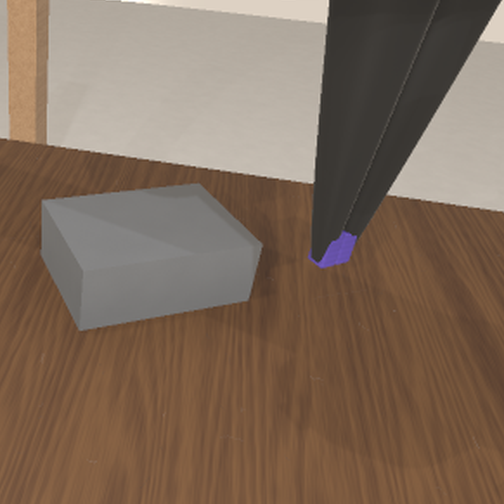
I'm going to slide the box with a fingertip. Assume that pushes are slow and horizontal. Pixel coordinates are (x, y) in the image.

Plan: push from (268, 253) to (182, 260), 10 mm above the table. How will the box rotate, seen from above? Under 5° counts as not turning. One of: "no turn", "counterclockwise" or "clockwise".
no turn
